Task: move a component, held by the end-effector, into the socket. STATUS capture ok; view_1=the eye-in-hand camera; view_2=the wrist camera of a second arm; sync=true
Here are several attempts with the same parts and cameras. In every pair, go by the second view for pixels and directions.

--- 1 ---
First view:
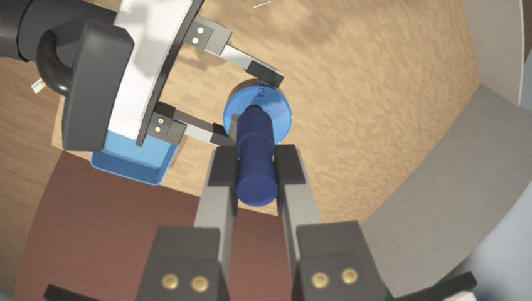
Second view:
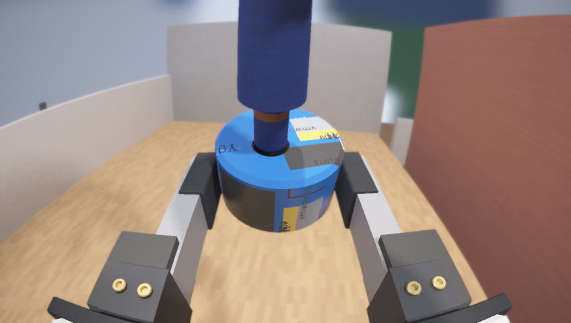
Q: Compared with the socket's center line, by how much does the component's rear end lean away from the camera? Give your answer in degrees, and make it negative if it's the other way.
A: 0
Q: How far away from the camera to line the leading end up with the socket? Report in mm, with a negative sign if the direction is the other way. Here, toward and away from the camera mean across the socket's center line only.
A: -0.1

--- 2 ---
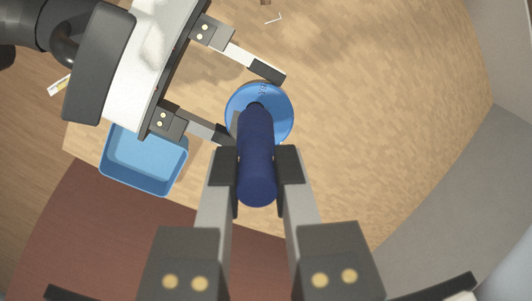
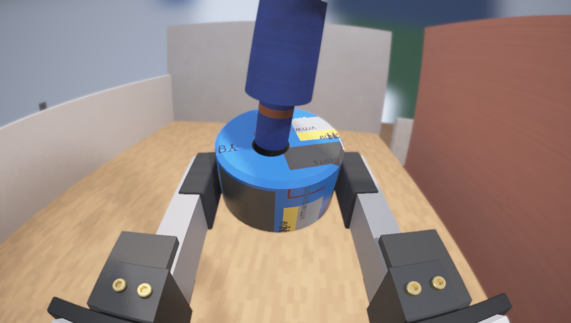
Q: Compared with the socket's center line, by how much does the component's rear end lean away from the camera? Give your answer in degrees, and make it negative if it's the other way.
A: +7
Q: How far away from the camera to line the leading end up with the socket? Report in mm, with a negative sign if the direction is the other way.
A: +0.1

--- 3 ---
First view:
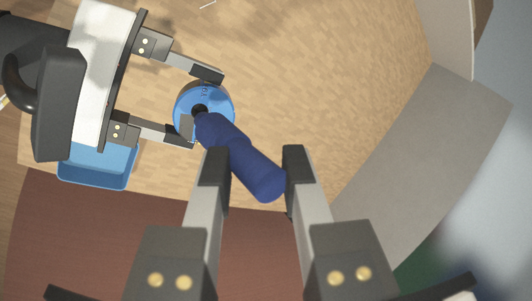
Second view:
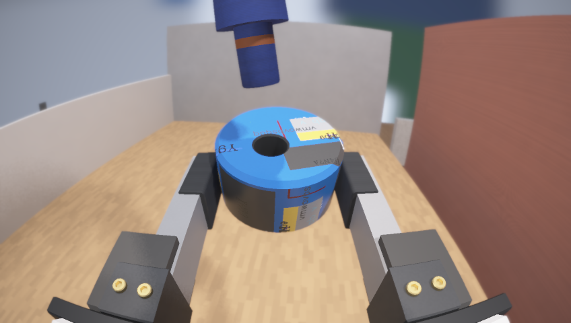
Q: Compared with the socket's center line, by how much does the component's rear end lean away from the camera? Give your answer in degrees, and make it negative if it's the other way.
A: +16
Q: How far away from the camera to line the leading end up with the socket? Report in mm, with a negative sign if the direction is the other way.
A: -0.5

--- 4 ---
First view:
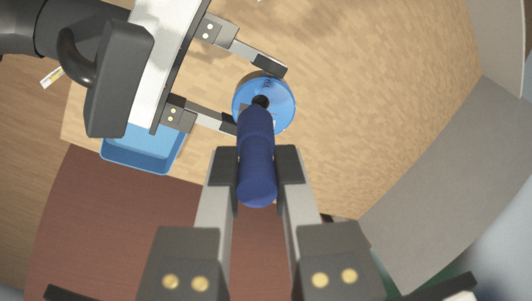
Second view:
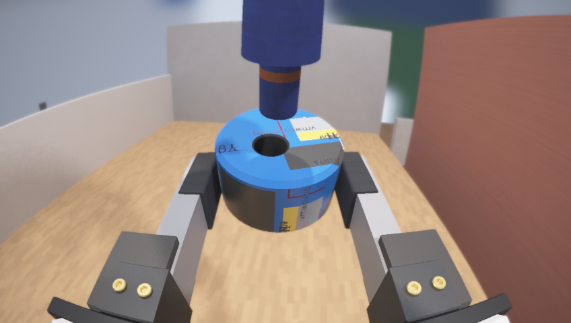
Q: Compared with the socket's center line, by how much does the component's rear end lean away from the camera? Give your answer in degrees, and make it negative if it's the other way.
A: 0
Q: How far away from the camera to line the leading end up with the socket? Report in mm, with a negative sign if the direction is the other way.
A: +3.9

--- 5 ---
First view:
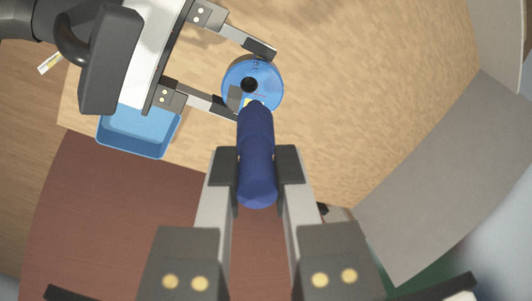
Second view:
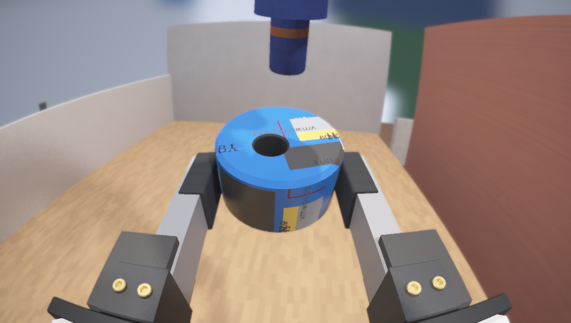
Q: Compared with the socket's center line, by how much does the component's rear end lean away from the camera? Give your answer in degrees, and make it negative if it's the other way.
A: 0
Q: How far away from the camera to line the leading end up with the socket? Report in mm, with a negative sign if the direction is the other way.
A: -8.3
